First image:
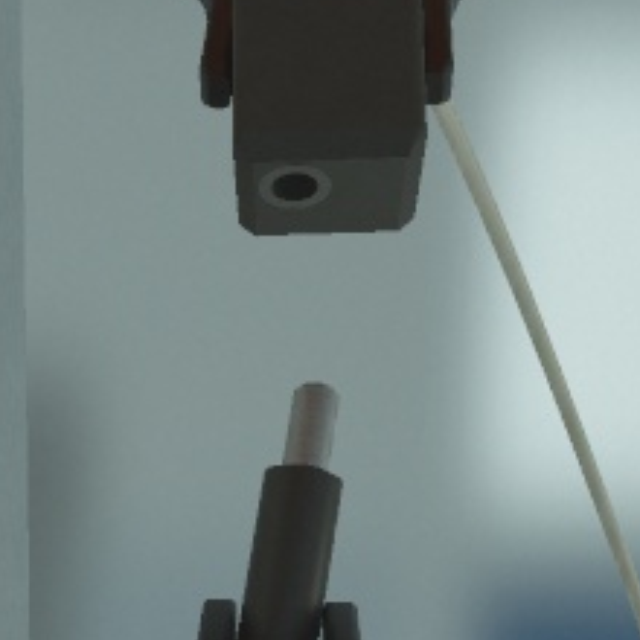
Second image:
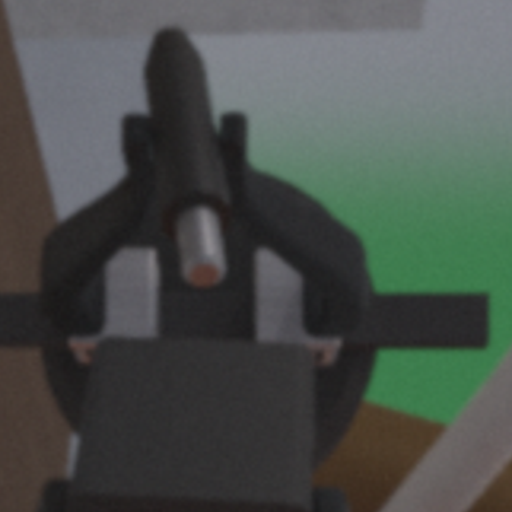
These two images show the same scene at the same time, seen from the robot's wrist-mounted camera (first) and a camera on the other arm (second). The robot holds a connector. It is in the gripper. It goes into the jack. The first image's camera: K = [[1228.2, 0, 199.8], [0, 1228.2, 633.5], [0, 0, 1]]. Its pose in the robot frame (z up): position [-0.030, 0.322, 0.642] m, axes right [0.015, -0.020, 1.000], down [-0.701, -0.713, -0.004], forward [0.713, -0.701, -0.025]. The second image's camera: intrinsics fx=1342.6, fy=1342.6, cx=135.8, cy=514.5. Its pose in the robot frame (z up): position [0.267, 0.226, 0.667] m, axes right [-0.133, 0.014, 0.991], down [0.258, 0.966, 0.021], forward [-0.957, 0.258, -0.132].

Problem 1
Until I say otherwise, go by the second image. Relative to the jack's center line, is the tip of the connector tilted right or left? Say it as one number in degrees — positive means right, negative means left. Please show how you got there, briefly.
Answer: Tip at x=204, y=274
50 mm back along its center line: x=171, y=53
If it were straight, that would be at x=225, y=79
The difference has a component of 55.6 px left
At about 6.55 px/mm, that's 55.6 / 6.55 = 8.5 mm
Its tail end leans asin(8.5 / 50) = 10° that way, so its tip points right
Answer: +10

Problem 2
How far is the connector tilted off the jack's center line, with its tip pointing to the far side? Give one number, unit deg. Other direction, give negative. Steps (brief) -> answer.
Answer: Tip at x=204, y=274
50 mm back along its center line: x=171, y=53
If it were straight, that would be at x=225, y=79
The difference has a component of 23.5 px to the near side
At about 6.1 px/mm, that's 23.5 / 6.1 = 3.9 mm
Its tail end leans asin(3.9 / 50) = 4° that way, so its tip points to the far side
Answer: +4

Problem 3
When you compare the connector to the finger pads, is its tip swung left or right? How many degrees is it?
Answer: right, 8°

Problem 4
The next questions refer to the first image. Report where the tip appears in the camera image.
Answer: x=317, y=388

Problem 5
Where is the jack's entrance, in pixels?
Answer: x=294, y=187

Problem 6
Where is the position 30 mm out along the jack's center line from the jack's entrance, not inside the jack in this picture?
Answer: x=296, y=410

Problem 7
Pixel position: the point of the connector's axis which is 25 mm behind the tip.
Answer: x=284, y=594

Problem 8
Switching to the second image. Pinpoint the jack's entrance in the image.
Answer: x=167, y=413

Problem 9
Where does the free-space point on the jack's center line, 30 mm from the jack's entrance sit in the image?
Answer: x=186, y=258

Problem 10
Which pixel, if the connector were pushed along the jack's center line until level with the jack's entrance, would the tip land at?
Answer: x=189, y=419

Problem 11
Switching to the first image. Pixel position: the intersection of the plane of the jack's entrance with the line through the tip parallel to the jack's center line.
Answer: x=315, y=183
